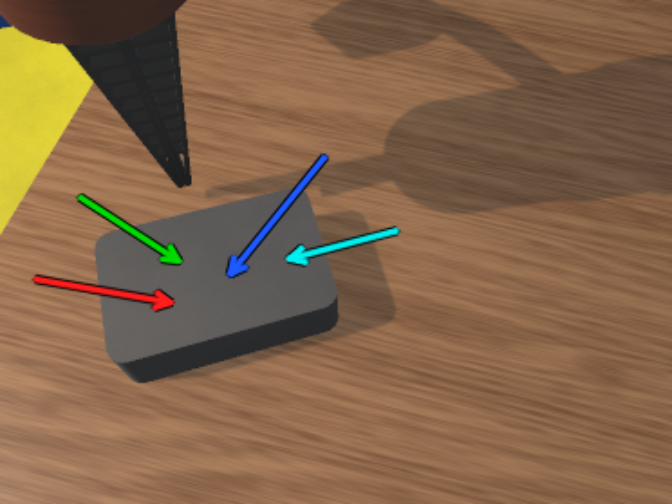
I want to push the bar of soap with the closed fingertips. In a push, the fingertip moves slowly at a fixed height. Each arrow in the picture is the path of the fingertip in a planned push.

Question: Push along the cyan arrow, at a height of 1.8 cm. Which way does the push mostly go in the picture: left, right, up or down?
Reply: left

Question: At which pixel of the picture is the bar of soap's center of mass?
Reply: [220, 282]

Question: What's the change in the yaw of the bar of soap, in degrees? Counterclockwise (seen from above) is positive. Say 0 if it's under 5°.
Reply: 0
